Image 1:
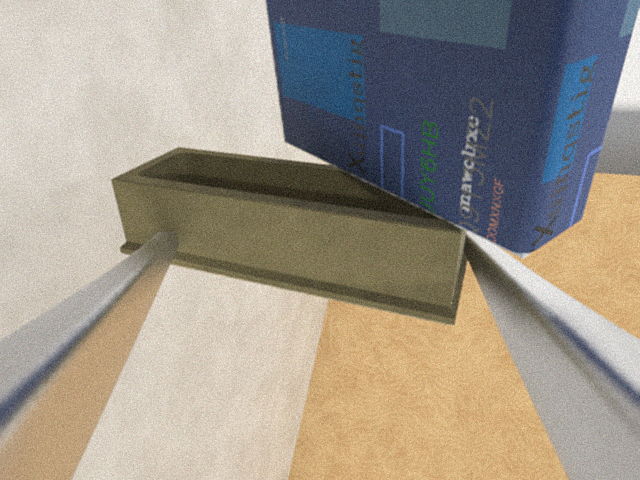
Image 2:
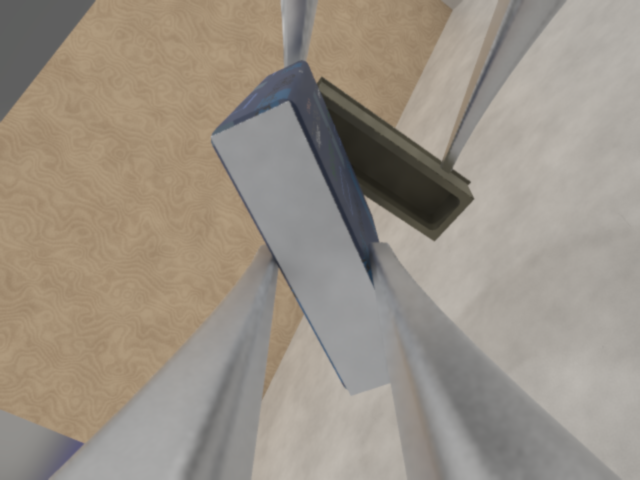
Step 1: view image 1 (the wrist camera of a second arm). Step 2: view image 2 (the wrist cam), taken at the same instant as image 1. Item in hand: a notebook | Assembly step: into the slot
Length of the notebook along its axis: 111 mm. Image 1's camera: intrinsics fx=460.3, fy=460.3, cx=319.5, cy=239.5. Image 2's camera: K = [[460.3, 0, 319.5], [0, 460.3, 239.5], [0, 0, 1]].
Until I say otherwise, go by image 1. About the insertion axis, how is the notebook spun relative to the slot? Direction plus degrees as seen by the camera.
CW 32.8°
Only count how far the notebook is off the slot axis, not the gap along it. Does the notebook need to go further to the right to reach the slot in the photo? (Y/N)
N
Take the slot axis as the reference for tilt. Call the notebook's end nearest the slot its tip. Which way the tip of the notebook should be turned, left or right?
It should be turned to the left.
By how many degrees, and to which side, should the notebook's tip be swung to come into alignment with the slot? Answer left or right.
3.9 degrees, left
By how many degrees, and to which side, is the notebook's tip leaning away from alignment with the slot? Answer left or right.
3.9 degrees, right
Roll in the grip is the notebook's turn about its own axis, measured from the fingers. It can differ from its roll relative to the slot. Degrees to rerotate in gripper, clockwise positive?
+22.5°
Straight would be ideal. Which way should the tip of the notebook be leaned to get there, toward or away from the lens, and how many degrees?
Toward the lens, 5.3°
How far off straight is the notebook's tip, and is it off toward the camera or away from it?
5.3°, away from the camera
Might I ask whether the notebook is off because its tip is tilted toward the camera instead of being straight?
No
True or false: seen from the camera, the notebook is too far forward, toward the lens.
True
